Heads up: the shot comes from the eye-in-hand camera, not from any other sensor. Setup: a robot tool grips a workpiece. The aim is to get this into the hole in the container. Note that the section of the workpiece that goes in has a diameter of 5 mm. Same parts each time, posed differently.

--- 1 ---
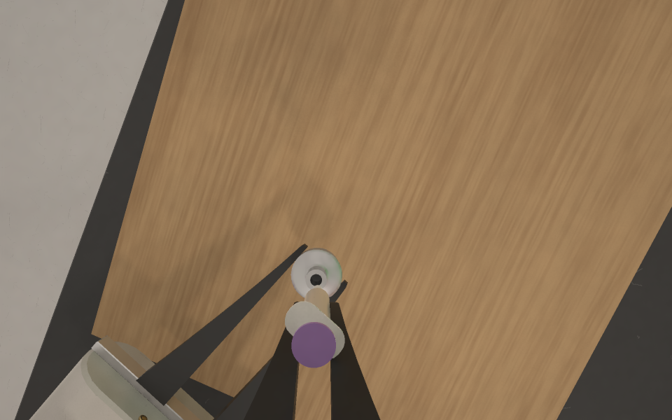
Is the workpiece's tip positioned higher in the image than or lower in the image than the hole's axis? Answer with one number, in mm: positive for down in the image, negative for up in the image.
1.5
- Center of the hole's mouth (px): [316, 280]
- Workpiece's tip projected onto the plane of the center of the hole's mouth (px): [318, 283]

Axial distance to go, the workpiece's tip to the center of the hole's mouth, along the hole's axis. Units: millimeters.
Can't tell exactly from nearly end-on: probably 17 to 42 mm. A look from the side would help.

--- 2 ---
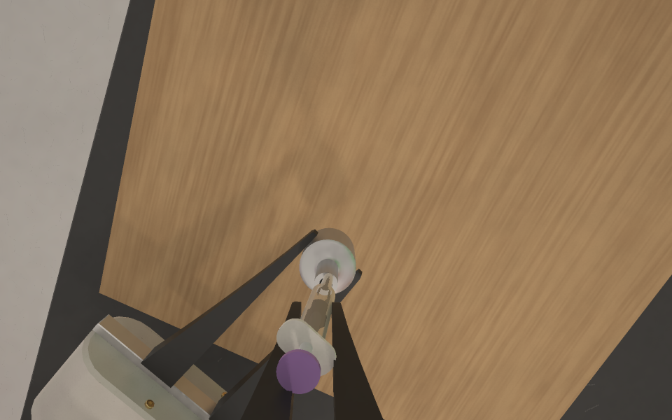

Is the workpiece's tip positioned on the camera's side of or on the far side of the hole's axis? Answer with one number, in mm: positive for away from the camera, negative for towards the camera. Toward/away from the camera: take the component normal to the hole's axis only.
-3.1
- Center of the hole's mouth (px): [325, 284]
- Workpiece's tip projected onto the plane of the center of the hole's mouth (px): [328, 277]
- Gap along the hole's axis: 0.7 mm

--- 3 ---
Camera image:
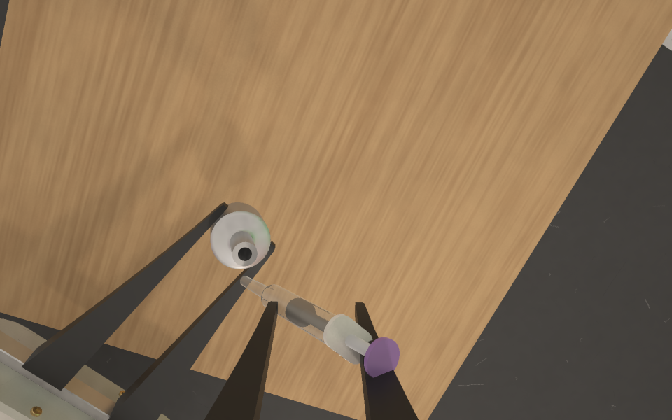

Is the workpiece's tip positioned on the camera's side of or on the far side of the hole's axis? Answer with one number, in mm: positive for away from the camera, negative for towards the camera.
10.5
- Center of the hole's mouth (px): [244, 254]
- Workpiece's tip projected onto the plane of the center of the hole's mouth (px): [244, 280]

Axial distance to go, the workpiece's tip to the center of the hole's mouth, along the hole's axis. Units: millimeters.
Can't tell exactly from nearly end-on: probably 0 to 14 mm. A look from the side would help.

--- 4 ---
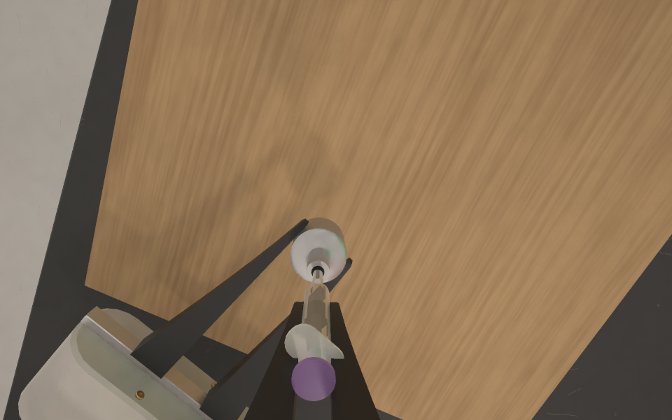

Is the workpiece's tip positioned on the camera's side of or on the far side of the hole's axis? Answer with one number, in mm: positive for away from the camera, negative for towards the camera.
0.0
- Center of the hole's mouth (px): [317, 272]
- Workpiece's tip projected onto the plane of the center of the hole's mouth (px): [317, 272]
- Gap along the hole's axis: 3.1 mm

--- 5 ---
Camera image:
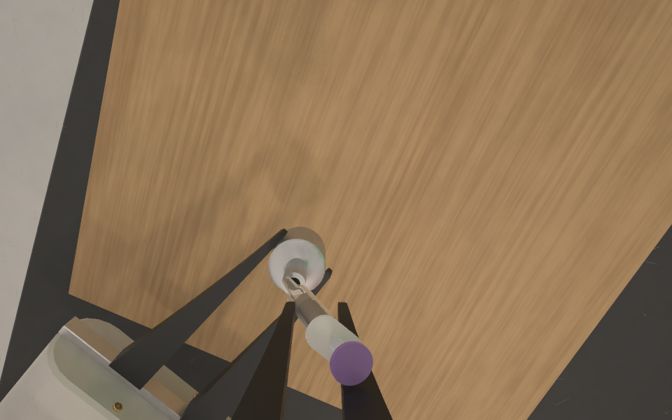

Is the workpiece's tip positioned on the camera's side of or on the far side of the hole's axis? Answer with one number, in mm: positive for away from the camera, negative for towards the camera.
-1.0
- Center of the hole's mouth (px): [293, 283]
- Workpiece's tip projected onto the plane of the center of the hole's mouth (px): [286, 280]
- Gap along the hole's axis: 0.7 mm

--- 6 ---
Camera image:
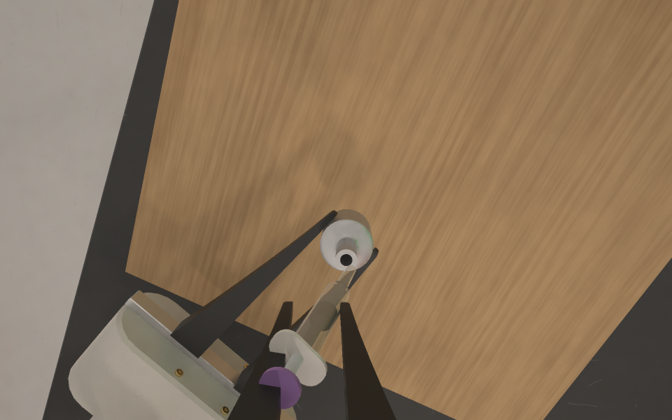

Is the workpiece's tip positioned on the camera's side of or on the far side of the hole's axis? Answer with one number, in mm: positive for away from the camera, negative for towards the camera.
-1.2
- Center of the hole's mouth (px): [346, 260]
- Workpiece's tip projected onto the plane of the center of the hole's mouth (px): [351, 257]
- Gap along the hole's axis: 18.6 mm

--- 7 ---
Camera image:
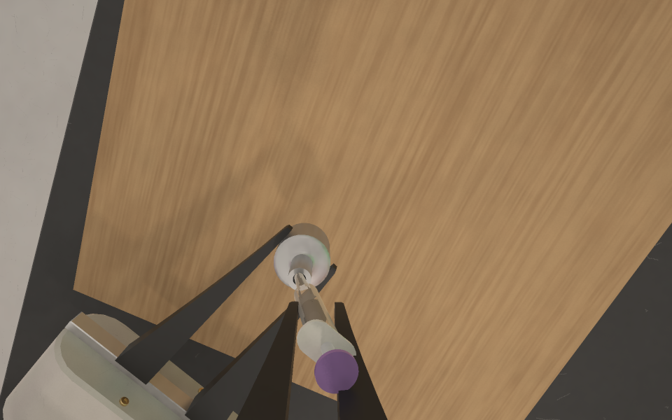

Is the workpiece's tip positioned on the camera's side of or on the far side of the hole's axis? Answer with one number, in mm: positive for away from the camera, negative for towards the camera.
-1.5
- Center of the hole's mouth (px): [299, 279]
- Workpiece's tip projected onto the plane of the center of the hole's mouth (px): [299, 275]
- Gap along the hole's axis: 2.2 mm

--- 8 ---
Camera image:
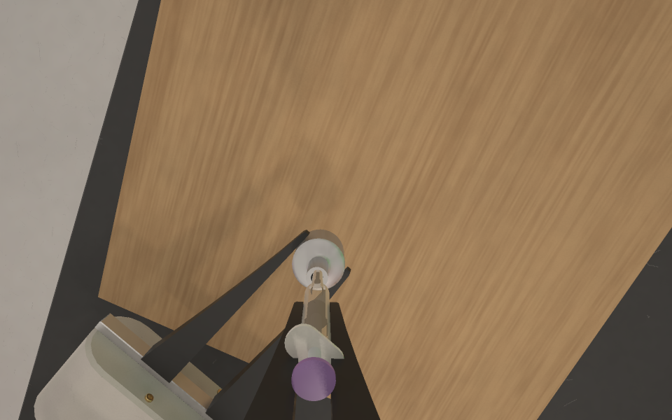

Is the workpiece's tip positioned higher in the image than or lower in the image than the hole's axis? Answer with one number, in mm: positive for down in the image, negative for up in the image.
-6.2
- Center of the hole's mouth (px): [316, 277]
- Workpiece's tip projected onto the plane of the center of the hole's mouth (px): [318, 264]

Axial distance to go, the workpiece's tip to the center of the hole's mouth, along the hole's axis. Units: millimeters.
Can't tell exactly from nearly end-on: probably 8 to 32 mm. A look from the side would help.
